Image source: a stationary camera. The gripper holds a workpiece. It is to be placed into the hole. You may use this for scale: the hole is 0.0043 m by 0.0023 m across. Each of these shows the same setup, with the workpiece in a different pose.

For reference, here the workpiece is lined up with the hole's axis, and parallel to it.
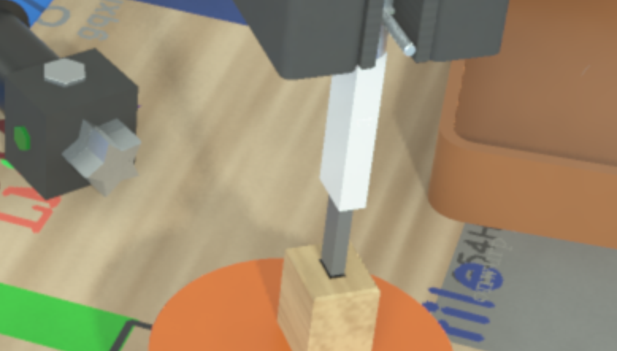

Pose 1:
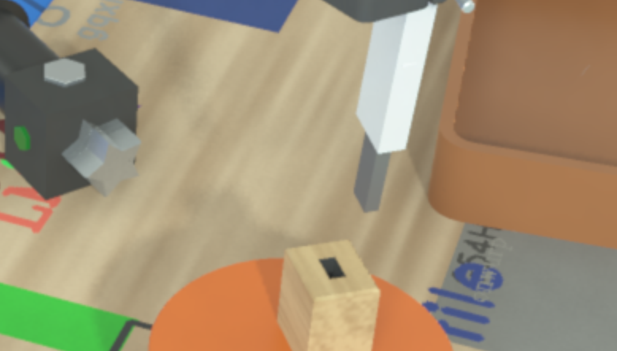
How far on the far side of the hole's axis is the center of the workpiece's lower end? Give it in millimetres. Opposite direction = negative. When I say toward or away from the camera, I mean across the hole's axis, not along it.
-4.5

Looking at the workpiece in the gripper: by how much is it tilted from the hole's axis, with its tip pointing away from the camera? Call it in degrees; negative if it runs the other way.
8

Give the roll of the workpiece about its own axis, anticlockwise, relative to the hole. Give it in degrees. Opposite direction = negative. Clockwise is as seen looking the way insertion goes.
1

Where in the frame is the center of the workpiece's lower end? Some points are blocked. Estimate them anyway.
[365, 201]

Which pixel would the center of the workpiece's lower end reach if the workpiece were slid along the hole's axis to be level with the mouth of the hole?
[352, 291]
